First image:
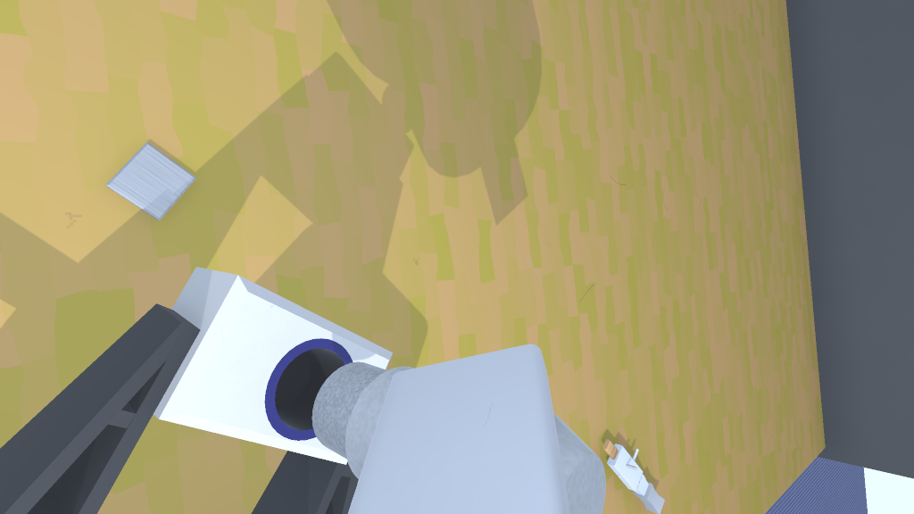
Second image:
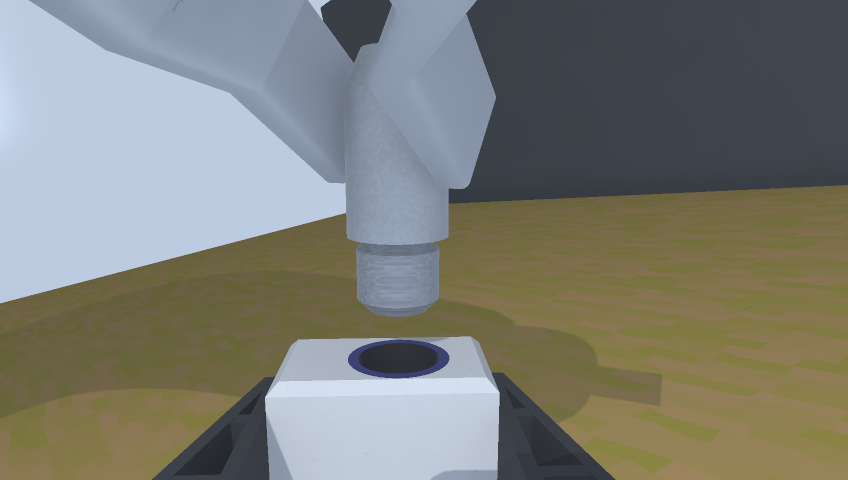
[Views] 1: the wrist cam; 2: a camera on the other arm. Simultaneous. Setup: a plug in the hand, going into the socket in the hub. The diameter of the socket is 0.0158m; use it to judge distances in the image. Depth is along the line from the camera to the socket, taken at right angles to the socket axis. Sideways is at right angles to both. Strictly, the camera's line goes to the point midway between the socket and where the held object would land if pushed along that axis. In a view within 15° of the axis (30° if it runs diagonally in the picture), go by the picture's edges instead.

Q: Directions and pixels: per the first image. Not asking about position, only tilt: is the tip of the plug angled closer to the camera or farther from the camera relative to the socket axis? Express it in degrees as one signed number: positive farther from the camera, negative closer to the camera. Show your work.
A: If it were straight, the plug would be seen about 40° from end-on
It's seen about 40° from end-on
Its tail end leans 40 - 40 = 0°
=> 0

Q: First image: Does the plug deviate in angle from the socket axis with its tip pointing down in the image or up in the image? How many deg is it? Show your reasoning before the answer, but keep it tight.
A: Tip at [343, 402]
30 mm back along its center line: [469, 458]
If it were straight, that would be at [469, 458]
The difference has a component of 0.0 px up in the image
At about 7.71 px/mm, that's 0.0 / 7.71 = 0.0 mm
Its tail end leans asin(0.0 / 30) = 0° that way
=> 0°
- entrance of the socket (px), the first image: [313, 388]
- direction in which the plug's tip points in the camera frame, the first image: [-0.74, -0.06, 0.67]
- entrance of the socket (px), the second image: [398, 357]
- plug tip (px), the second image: [398, 308]
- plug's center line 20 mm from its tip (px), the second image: [397, 203]
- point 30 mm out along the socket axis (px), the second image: [397, 202]
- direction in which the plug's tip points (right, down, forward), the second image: [0.00, 0.98, 0.19]
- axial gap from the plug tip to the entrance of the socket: 9.9 mm
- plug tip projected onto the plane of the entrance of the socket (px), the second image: [398, 357]
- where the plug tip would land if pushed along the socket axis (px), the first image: [313, 388]
